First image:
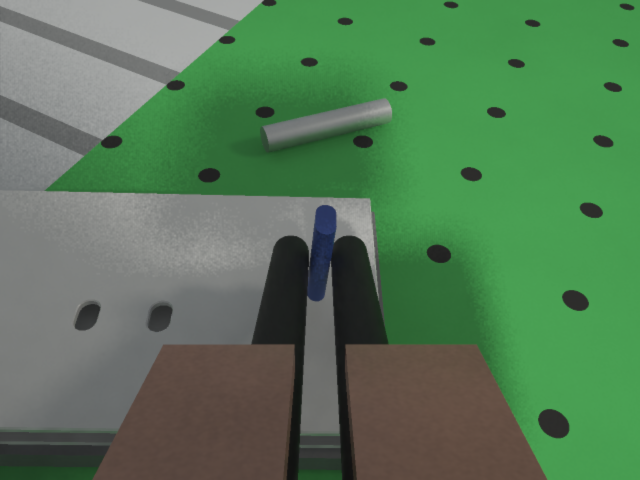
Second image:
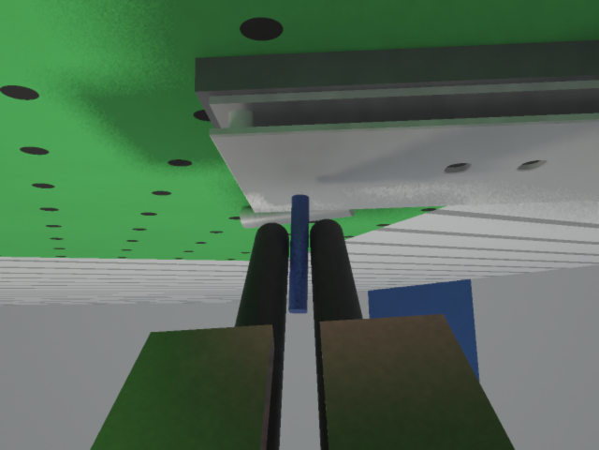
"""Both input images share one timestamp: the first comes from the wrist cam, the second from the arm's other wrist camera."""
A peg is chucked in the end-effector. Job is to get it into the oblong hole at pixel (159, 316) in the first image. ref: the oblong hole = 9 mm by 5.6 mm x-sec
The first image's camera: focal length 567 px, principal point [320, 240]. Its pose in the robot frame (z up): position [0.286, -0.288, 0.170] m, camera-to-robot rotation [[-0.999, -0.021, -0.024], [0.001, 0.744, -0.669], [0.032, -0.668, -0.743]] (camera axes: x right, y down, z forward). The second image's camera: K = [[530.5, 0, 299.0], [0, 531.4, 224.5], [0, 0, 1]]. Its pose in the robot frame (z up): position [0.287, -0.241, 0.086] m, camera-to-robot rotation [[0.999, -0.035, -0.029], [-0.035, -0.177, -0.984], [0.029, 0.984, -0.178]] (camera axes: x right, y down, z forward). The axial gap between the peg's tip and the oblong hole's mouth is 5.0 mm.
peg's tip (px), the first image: [316, 287]
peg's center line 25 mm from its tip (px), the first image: [324, 229]
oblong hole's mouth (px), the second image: [457, 168]
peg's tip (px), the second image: [300, 199]
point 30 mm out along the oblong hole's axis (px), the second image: [467, 291]
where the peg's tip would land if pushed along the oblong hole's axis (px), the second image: [300, 180]
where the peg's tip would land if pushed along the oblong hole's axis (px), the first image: [315, 299]

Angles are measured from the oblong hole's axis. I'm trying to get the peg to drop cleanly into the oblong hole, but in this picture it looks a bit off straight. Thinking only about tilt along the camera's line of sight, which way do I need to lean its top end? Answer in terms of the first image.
Away from the camera

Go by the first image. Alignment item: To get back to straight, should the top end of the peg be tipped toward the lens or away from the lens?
The top end should be tipped 7° away from the lens.

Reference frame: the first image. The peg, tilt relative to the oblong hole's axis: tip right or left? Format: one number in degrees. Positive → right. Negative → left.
-1

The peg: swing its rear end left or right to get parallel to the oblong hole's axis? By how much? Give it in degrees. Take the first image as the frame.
left, 1°

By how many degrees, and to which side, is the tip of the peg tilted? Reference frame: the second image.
2° to the right

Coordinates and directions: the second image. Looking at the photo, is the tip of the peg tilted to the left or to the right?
To the right.
